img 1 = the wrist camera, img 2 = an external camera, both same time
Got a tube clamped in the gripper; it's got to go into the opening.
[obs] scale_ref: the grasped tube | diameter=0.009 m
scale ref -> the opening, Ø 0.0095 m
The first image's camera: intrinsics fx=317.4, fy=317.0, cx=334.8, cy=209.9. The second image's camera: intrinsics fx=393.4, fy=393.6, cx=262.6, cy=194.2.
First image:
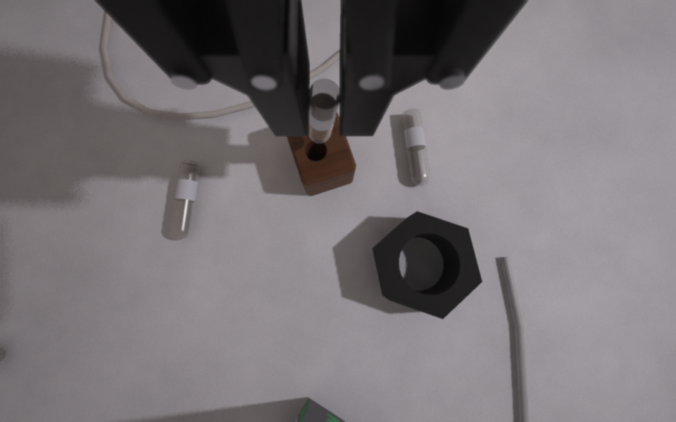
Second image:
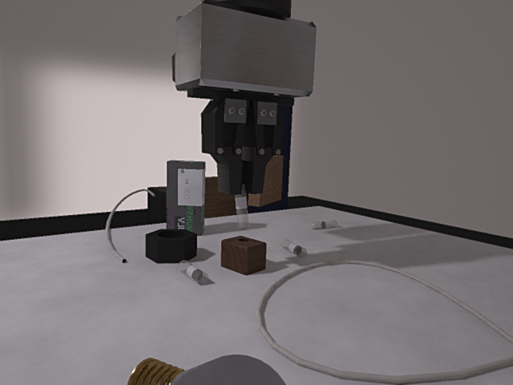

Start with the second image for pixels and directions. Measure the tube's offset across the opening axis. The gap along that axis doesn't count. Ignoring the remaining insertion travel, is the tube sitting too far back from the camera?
No.
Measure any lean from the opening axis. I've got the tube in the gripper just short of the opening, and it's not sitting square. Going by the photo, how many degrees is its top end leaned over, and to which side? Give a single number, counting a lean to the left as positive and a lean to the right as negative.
7°
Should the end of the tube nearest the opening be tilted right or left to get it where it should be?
left
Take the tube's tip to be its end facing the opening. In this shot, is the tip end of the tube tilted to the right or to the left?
It's tilted to the right.
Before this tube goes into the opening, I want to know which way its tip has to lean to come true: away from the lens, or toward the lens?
Away from the lens
